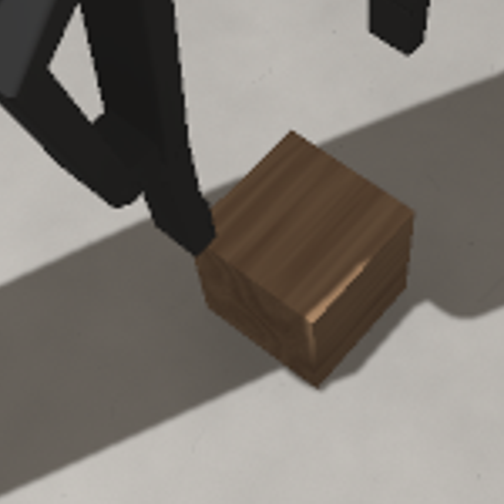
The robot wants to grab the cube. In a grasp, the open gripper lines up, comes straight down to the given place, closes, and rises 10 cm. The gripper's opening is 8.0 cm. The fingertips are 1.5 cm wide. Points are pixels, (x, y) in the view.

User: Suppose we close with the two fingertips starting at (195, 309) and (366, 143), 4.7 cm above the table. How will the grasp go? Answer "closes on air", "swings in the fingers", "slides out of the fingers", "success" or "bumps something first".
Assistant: success
